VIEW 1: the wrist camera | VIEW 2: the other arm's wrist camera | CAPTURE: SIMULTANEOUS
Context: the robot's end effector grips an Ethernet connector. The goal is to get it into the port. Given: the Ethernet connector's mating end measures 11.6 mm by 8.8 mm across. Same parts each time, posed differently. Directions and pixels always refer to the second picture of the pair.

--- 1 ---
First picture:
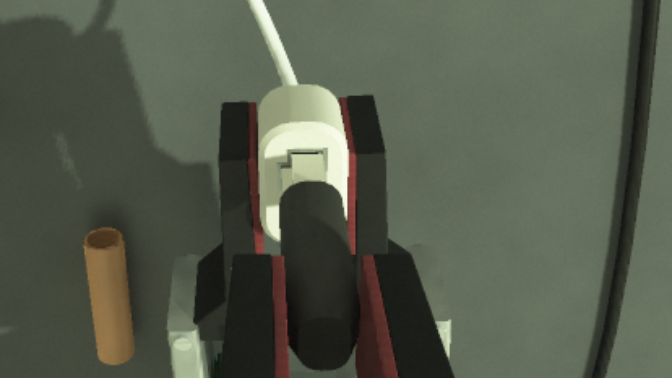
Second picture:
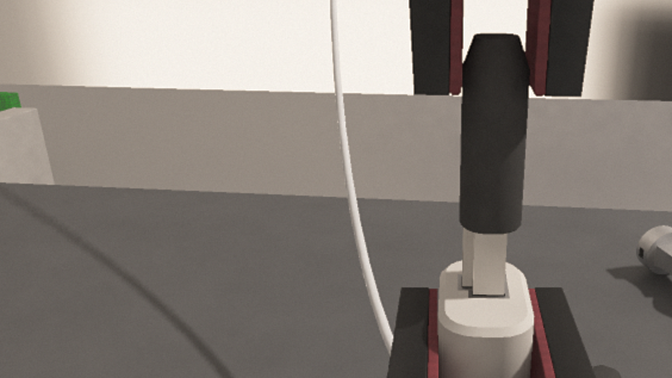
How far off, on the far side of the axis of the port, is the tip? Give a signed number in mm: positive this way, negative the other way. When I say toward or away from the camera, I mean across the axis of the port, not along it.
-0.1
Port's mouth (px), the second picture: (487, 282)
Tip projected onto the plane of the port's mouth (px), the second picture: (487, 282)
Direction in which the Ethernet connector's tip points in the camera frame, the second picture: [0.00, 0.93, 0.36]

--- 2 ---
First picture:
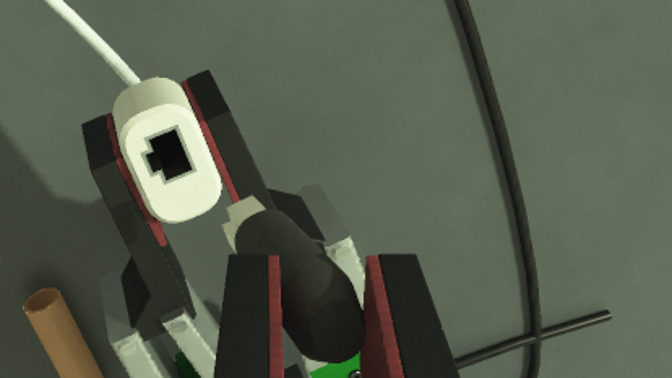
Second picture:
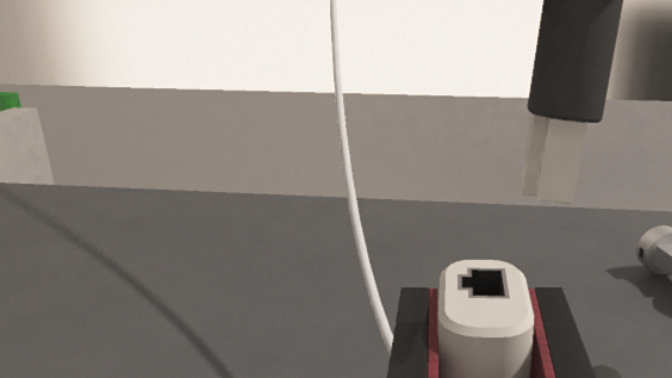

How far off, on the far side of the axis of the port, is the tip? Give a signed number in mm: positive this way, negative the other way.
-9.5
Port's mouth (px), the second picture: (487, 282)
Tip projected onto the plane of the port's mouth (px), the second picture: (541, 308)
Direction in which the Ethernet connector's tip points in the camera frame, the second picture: [-0.12, 0.97, 0.23]

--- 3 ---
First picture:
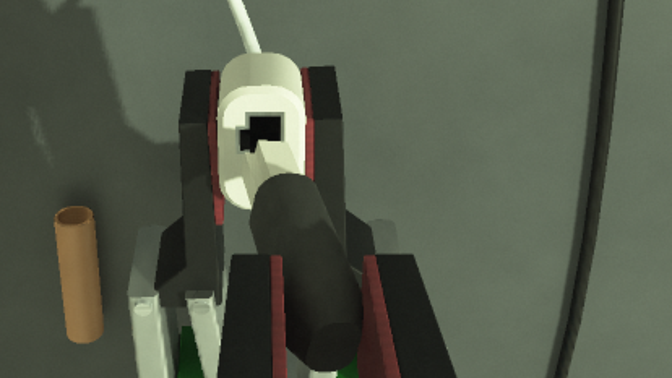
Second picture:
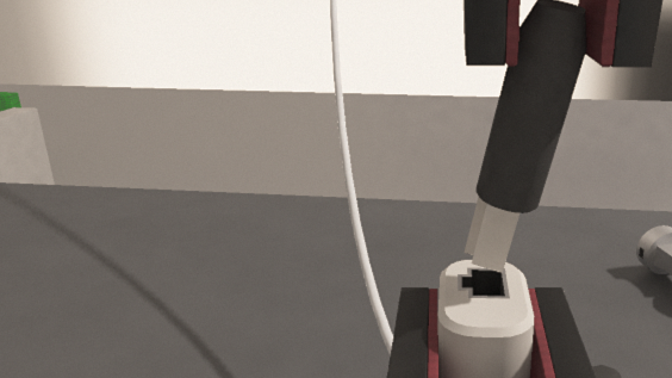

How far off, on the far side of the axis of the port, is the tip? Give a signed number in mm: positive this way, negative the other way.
-1.6
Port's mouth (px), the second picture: (487, 282)
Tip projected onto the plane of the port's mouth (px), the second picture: (489, 286)
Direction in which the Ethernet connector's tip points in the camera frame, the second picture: [-0.19, 0.87, 0.45]

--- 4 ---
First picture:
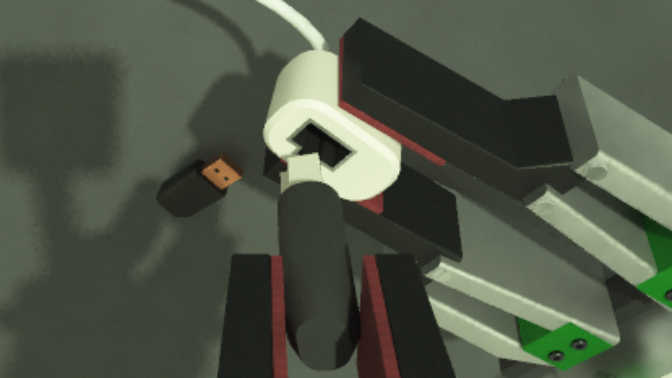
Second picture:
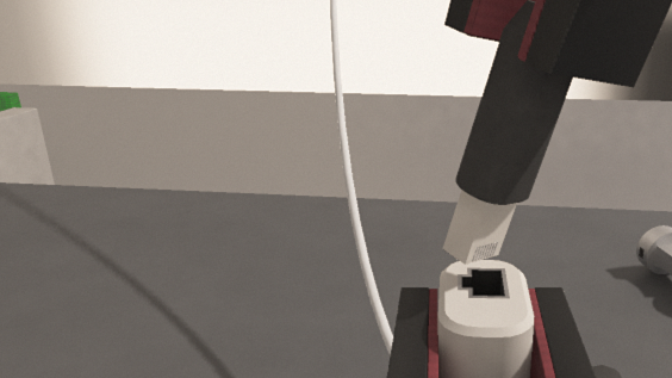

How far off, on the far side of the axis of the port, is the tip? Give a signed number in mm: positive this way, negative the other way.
-0.5
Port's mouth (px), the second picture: (487, 282)
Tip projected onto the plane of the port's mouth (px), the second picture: (469, 282)
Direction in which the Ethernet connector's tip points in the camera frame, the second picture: [-0.27, 0.89, 0.36]
